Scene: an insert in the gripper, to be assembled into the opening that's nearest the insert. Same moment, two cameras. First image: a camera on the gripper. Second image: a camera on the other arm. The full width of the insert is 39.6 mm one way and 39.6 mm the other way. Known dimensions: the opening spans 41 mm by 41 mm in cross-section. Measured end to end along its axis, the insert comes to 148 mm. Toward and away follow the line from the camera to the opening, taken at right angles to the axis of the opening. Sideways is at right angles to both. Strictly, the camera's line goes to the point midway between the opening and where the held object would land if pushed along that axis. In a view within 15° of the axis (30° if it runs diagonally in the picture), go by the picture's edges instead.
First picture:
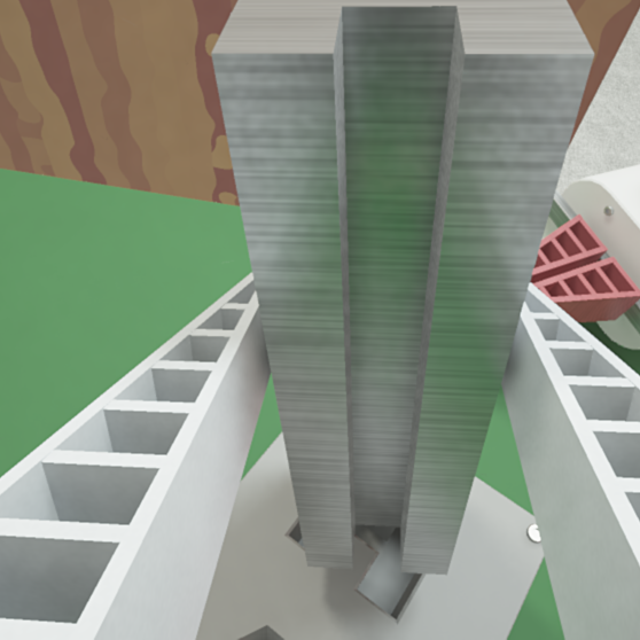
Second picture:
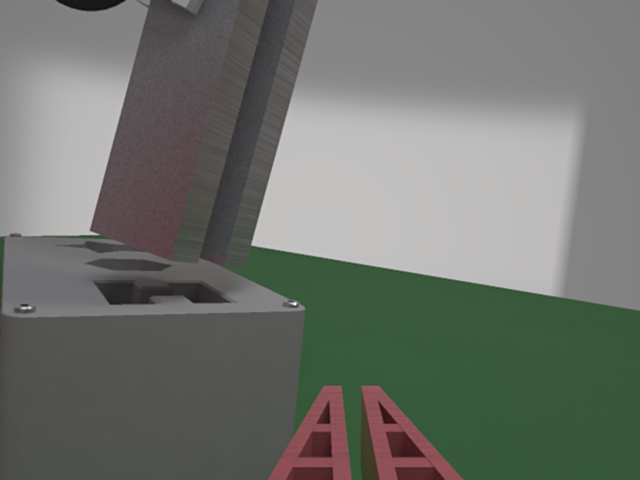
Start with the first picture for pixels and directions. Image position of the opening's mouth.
(376, 520)
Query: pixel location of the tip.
(378, 503)
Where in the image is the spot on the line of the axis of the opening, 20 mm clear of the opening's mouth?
(386, 501)
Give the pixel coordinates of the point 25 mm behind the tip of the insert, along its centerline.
(380, 463)
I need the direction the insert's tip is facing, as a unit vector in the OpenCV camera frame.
[0.03, 0.69, 0.72]
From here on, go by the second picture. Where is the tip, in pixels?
(170, 250)
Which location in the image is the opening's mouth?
(162, 290)
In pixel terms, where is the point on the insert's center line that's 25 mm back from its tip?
(188, 183)
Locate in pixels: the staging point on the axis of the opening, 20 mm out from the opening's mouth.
(166, 236)
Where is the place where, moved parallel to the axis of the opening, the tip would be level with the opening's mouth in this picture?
(167, 290)
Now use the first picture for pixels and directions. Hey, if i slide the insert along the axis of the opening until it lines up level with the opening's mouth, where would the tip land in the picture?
(371, 517)
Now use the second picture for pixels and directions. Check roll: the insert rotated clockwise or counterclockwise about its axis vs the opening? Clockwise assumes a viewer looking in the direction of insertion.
counterclockwise
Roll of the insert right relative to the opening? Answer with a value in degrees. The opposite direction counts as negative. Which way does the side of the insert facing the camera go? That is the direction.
30.8
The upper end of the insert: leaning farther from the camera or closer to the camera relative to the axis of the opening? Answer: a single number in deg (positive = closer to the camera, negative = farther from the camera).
-0.7
